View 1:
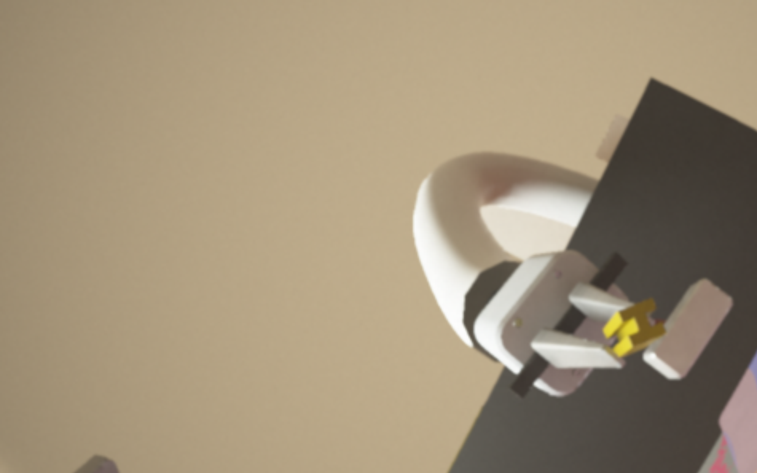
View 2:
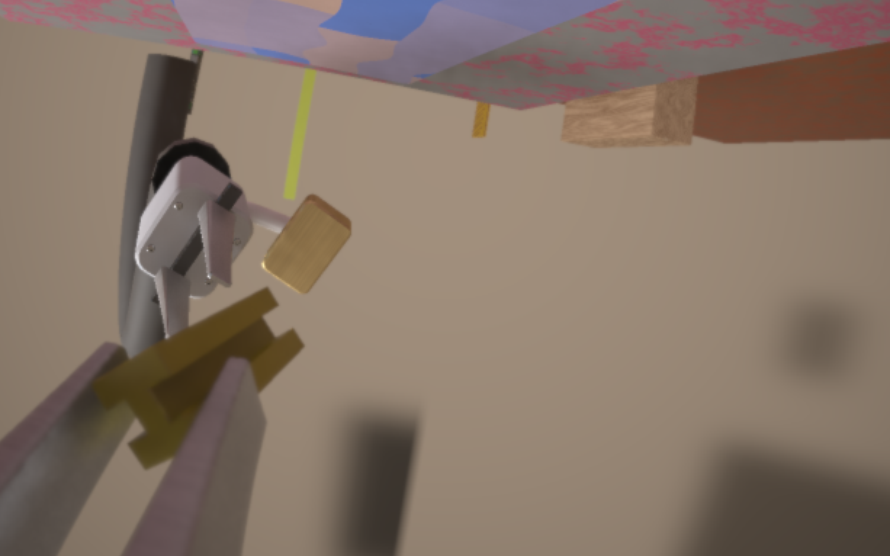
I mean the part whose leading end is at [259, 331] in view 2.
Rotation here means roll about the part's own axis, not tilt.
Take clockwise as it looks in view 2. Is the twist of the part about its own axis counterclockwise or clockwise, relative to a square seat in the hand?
Counterclockwise

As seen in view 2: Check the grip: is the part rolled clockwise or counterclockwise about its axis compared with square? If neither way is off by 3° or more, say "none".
Counterclockwise
